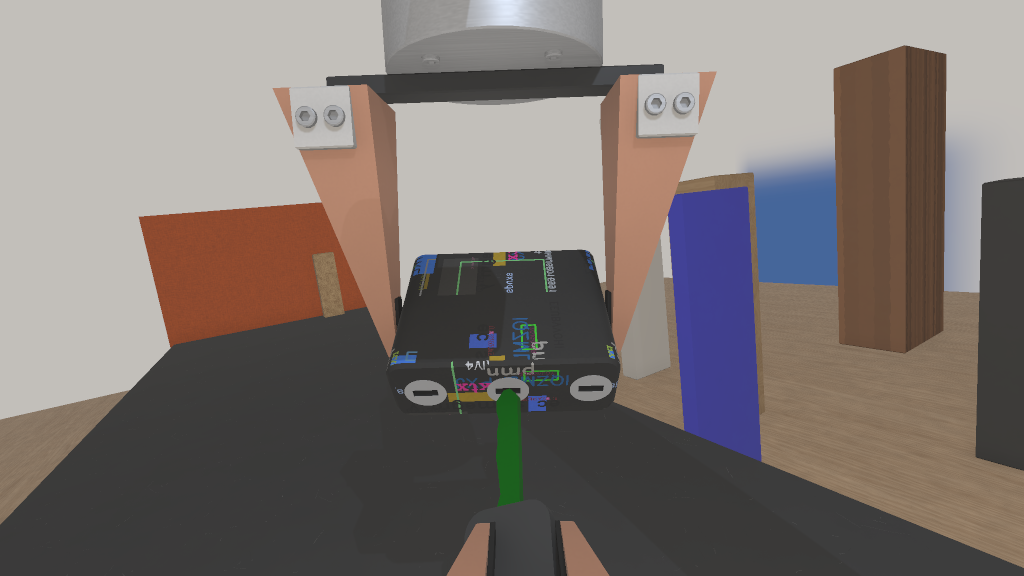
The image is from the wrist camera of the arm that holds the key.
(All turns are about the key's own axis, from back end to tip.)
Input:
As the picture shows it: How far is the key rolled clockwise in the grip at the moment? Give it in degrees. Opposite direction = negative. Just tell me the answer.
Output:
-24.5

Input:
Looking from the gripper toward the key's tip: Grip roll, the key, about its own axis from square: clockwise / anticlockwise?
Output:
anticlockwise

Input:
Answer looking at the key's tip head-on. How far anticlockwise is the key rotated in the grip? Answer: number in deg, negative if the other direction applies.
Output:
-24.5
